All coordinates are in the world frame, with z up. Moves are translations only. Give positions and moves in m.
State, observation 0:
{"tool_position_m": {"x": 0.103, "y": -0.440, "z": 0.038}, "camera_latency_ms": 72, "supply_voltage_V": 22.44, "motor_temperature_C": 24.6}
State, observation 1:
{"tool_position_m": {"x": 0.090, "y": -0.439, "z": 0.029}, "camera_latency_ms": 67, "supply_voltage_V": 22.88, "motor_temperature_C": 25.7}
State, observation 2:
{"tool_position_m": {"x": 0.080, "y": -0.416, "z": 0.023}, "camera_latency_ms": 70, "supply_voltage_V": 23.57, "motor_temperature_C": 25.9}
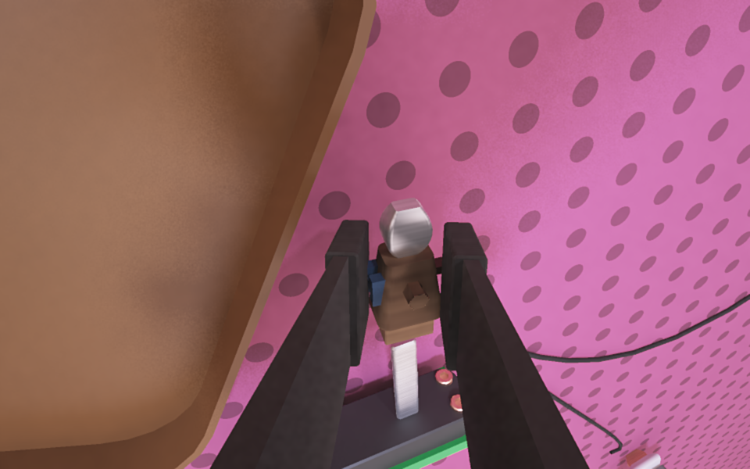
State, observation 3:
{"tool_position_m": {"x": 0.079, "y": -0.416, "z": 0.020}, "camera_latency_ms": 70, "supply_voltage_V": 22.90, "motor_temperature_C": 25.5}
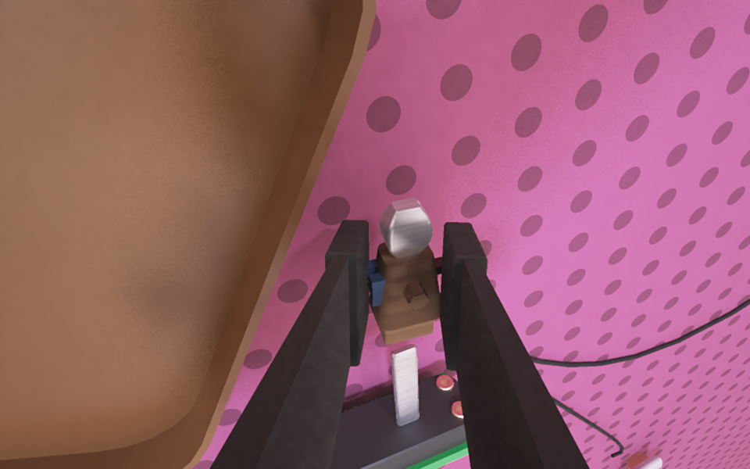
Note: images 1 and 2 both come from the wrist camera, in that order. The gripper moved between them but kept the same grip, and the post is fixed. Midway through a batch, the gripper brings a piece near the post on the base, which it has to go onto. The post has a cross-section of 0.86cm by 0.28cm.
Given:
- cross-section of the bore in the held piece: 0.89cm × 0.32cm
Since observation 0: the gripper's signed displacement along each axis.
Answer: {"x": -0.024, "y": 0.024, "z": -0.018}
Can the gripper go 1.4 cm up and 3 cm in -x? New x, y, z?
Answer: {"x": 0.049, "y": -0.416, "z": 0.034}
